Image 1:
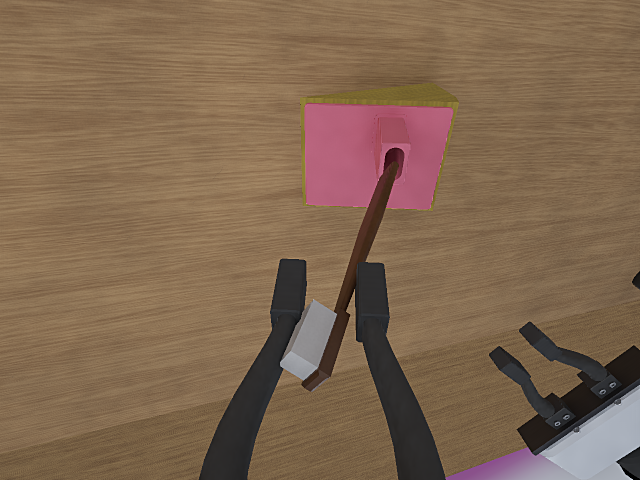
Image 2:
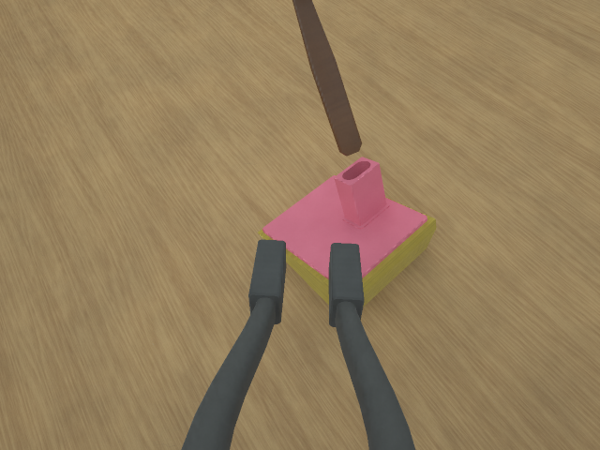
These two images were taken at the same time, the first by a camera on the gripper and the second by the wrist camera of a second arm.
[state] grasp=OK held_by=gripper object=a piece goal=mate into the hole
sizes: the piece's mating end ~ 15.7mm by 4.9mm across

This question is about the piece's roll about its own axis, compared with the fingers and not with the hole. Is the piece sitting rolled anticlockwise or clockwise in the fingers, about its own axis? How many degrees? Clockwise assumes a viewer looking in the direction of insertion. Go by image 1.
clockwise, 28°

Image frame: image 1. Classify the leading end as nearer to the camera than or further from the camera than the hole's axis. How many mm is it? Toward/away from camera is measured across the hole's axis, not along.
nearer, 4 mm

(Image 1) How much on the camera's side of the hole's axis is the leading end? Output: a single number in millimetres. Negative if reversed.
4

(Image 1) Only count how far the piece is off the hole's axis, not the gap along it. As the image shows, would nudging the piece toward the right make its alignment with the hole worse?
No

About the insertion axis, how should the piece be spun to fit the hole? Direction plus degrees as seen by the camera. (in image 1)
CCW 28°

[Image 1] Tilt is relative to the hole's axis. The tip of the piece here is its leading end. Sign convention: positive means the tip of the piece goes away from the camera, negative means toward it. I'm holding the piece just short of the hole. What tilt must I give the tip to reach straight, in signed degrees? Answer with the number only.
-8

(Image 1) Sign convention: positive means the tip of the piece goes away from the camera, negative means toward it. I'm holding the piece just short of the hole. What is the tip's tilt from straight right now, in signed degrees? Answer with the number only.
8
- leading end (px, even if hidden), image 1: (389, 169)
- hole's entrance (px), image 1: (393, 164)
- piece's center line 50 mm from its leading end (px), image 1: (373, 215)
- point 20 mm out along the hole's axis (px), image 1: (396, 182)
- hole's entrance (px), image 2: (356, 170)
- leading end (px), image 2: (352, 153)
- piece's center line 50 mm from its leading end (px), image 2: (327, 78)
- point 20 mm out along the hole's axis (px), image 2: (350, 144)
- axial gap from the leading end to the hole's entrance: 11 mm
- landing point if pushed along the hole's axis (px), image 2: (355, 166)
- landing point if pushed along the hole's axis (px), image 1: (388, 160)

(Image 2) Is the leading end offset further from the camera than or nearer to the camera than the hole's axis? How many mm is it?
further, 4 mm
